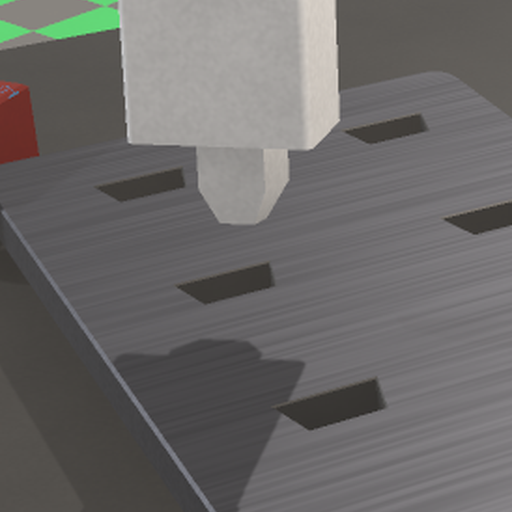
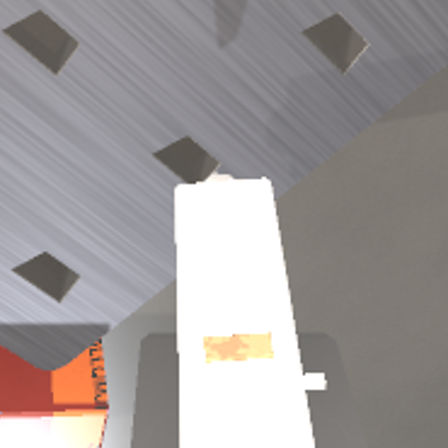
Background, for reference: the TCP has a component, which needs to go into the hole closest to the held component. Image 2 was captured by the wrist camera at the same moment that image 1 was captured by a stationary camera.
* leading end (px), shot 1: (240, 220)
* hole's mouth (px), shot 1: (231, 283)
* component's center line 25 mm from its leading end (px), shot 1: (229, 15)
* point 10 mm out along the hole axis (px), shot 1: (223, 211)
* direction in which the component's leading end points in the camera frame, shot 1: [0.00, 0.96, 0.29]
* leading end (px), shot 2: (222, 185)
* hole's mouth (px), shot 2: (189, 161)
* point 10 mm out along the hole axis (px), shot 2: (200, 202)
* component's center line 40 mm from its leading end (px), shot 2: (243, 421)
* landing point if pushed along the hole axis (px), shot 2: (209, 143)
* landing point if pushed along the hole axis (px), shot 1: (249, 298)
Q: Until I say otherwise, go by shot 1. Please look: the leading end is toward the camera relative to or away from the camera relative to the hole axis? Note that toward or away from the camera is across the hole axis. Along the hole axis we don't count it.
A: toward
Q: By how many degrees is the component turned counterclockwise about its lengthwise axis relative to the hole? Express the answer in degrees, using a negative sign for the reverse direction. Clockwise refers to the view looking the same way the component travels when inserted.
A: -35.9
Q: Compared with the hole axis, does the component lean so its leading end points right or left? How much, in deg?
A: left, 3.0 deg
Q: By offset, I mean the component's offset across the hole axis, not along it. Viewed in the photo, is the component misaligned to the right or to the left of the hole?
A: Right
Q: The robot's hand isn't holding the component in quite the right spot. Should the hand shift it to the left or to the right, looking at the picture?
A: It should shift it to the left.
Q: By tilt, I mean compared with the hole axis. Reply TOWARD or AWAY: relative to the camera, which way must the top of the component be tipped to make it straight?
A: TOWARD
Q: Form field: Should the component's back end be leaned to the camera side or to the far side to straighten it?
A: The back end should be leaned 8.2° to the camera side.
